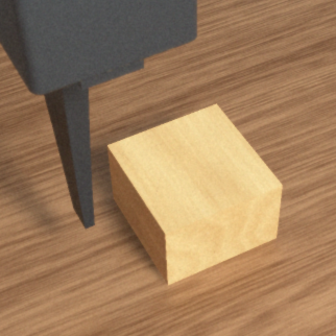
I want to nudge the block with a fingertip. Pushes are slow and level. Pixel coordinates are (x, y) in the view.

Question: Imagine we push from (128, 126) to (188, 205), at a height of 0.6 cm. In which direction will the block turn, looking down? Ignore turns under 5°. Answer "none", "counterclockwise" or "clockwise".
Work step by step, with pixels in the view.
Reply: In the view, it goes mostly down.
The center of mass is at (192, 192). Projected to the push's height, it's at (193, 209).
The push's line passes through the center of mass.
Pushing down, through the center of mass, slides it with almost no turn.
Answer: none
